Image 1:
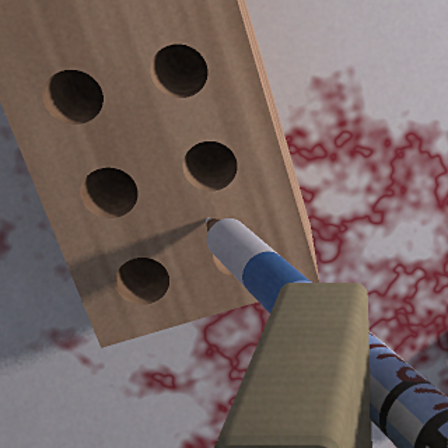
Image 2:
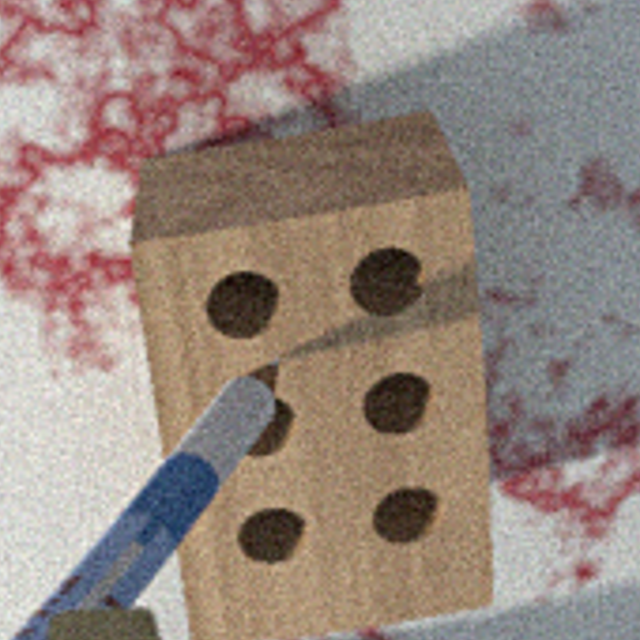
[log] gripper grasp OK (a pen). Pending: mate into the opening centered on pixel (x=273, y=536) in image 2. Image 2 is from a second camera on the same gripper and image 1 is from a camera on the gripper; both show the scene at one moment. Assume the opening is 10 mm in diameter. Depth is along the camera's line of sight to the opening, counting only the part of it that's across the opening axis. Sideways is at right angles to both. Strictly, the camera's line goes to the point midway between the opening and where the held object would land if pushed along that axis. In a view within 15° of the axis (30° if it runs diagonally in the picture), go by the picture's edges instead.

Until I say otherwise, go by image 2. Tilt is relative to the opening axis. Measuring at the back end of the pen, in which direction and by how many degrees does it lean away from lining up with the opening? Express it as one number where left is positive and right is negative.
+20°

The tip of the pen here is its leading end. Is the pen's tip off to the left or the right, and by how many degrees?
The right, 20°

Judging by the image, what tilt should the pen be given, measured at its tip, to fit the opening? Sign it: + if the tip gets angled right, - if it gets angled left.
-20°

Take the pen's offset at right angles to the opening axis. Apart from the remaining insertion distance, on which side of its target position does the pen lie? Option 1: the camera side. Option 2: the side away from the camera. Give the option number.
1

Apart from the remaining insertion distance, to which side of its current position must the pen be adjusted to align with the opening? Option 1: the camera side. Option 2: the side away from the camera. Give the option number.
2

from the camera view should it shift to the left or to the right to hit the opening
to the left

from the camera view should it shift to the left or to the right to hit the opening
to the left
